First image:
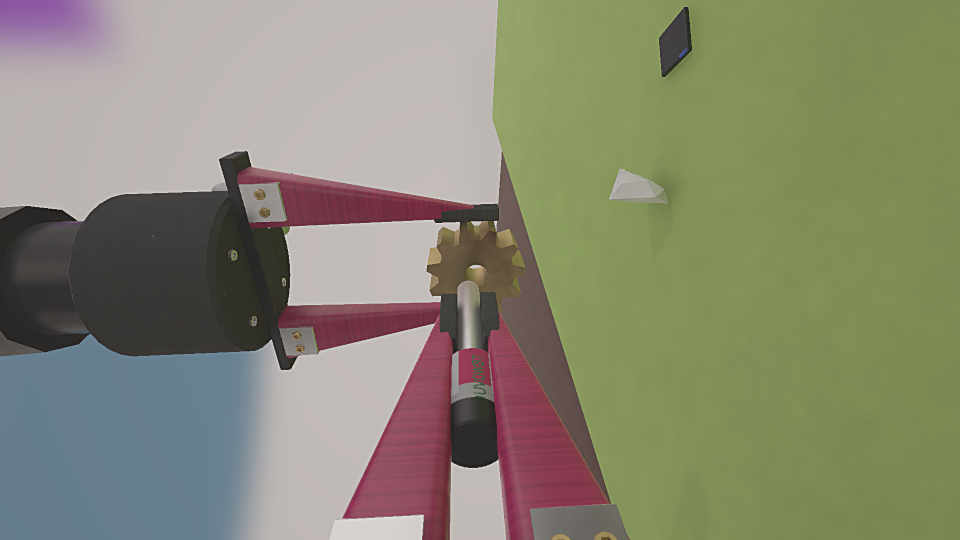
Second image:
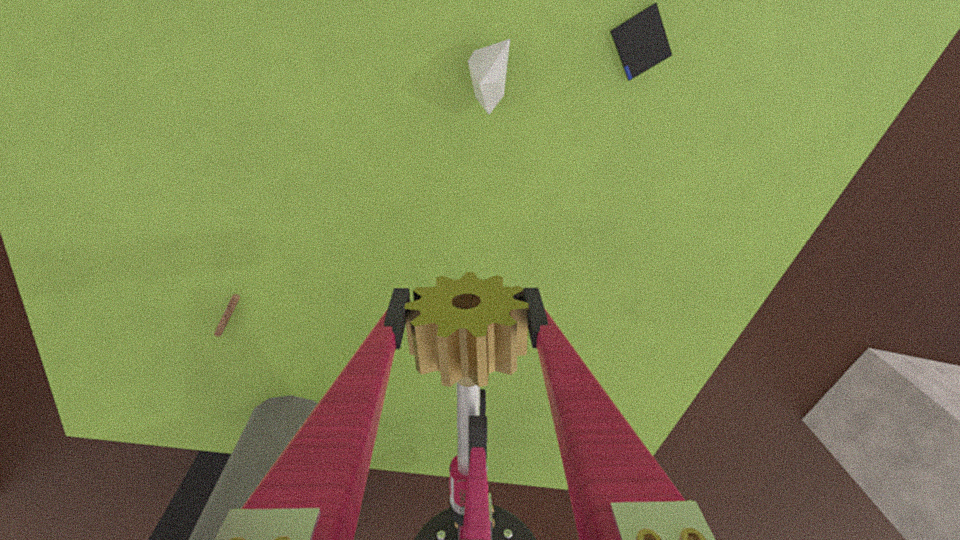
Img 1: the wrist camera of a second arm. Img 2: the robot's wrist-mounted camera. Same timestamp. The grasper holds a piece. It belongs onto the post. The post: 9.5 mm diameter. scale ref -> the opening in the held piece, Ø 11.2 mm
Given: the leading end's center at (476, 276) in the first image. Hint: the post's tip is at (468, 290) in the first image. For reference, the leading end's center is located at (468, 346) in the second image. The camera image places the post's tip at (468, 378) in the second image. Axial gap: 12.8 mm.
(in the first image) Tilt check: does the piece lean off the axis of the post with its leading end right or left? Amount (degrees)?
0°
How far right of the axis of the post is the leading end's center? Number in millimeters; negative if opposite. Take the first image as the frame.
4.0
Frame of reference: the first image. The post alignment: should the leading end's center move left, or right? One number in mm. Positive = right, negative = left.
-4.0
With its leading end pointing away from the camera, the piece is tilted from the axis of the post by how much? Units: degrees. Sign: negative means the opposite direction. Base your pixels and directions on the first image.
-3
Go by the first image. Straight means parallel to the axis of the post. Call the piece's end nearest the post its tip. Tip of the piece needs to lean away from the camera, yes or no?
Yes
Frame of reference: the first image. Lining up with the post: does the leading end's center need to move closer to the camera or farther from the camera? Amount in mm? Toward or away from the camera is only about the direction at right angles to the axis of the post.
Farther, 0.1 mm
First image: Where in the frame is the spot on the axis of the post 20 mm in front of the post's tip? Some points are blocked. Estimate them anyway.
(467, 269)
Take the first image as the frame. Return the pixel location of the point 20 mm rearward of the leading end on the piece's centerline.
(474, 259)
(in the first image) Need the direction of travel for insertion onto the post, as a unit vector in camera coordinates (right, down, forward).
[0.04, 0.45, -0.89]
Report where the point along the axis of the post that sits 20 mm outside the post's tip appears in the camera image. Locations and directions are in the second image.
(468, 338)
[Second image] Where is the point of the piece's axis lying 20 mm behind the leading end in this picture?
(466, 303)
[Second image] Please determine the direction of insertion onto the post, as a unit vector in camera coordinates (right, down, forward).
[-0.01, 0.89, 0.46]
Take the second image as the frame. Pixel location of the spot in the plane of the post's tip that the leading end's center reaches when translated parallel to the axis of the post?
(468, 372)
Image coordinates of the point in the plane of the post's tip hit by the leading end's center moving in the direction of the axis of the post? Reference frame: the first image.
(477, 289)
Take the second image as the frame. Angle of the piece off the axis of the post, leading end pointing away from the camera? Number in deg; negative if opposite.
0
